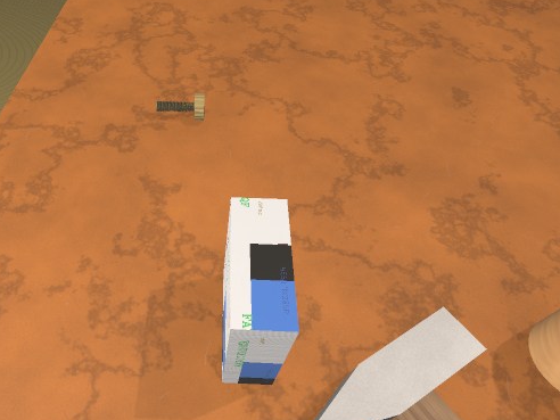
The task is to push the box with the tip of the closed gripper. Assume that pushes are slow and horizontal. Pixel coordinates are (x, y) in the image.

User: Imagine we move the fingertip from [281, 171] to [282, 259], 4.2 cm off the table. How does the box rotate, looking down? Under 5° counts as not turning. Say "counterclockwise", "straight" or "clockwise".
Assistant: clockwise
